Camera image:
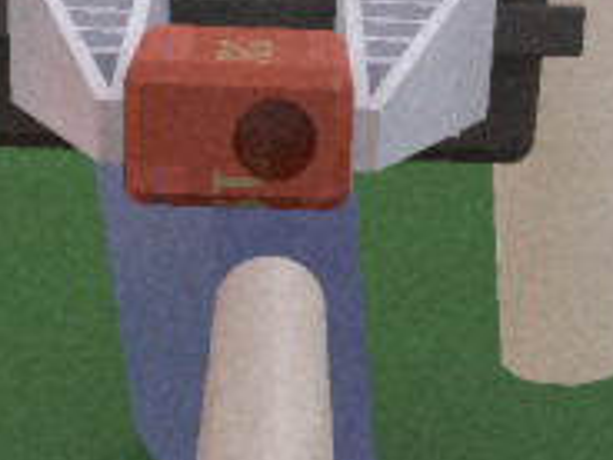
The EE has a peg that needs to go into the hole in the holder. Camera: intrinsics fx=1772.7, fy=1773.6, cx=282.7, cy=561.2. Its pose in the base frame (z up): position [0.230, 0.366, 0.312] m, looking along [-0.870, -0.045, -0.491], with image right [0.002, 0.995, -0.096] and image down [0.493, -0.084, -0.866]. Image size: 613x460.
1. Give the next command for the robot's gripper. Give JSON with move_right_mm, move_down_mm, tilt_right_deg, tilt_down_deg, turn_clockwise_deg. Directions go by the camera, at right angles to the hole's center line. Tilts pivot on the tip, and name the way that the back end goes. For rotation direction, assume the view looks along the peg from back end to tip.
{"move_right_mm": 0.0, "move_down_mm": -1.9, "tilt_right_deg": 0, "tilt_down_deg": 0, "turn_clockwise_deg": 0}

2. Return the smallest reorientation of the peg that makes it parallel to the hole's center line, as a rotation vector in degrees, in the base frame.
[0, 0, 0]

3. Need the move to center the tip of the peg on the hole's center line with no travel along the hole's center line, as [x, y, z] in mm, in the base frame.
[-0.1, 0.2, 1.9]

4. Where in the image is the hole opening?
[274, 140]

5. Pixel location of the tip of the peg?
[270, 307]

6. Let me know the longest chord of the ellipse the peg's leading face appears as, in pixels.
97 px

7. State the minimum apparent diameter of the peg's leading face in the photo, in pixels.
92 px

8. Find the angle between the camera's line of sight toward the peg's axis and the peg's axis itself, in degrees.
18°

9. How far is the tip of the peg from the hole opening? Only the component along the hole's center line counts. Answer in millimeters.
Hard to tell when looking along the axis: roughly 64 to 90 mm. A look from the side would help.

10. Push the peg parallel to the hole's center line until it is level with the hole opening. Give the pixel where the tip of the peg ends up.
[274, 154]

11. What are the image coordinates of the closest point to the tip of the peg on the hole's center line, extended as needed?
[270, 289]
